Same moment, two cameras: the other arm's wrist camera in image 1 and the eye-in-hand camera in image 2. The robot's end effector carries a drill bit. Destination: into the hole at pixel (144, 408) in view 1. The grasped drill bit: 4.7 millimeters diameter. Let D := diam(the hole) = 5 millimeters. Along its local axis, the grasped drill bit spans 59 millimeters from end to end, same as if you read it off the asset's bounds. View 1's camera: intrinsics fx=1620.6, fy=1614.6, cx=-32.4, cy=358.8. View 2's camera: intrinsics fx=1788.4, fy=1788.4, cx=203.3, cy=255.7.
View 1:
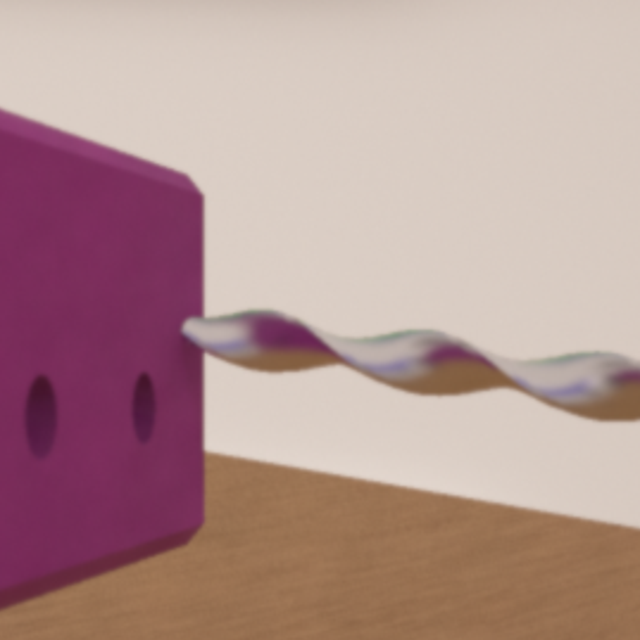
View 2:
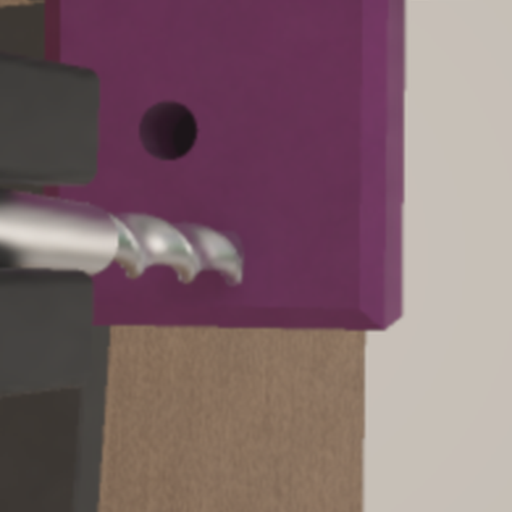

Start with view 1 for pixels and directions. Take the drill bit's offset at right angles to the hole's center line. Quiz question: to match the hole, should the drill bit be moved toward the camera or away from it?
Toward it

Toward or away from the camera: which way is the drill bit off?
Away from the camera

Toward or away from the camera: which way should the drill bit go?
Toward the camera

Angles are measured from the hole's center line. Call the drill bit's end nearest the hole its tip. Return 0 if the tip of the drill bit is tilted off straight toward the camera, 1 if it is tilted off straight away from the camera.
1

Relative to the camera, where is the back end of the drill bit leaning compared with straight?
Toward the camera

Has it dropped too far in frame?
No

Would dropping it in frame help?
Yes

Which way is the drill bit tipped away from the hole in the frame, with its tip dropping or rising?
rising

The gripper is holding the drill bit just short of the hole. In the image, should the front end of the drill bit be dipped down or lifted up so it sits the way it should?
down

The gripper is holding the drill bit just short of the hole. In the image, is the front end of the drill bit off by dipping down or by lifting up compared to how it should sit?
up
